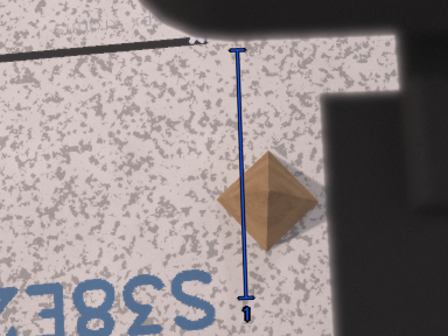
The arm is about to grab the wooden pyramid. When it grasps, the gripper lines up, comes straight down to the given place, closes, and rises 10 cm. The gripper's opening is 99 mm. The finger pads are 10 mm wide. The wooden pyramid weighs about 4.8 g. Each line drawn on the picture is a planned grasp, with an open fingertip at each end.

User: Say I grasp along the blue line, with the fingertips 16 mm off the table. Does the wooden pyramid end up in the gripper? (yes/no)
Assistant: no
